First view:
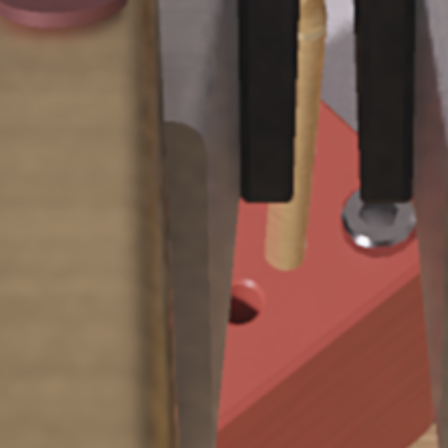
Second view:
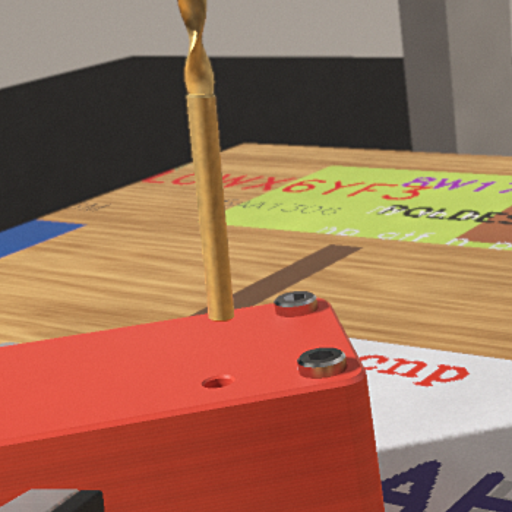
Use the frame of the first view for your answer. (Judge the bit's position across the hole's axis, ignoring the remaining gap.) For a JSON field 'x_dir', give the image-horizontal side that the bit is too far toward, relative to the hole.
right
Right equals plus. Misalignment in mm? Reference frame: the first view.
3.9 mm
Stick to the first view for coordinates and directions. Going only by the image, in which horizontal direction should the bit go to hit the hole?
Leftward
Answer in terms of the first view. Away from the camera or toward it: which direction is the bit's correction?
Away from the camera.
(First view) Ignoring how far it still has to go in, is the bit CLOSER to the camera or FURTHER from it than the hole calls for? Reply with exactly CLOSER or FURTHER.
CLOSER
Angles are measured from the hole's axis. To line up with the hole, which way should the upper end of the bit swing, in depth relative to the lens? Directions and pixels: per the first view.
Toward the lens
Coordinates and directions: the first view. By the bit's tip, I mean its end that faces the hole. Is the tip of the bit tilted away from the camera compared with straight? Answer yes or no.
no
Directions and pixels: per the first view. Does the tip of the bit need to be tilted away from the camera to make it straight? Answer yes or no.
yes
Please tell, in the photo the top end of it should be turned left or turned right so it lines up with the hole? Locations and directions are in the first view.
left
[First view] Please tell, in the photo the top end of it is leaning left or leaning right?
right
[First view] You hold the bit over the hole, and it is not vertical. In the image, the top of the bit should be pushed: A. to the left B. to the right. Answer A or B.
A
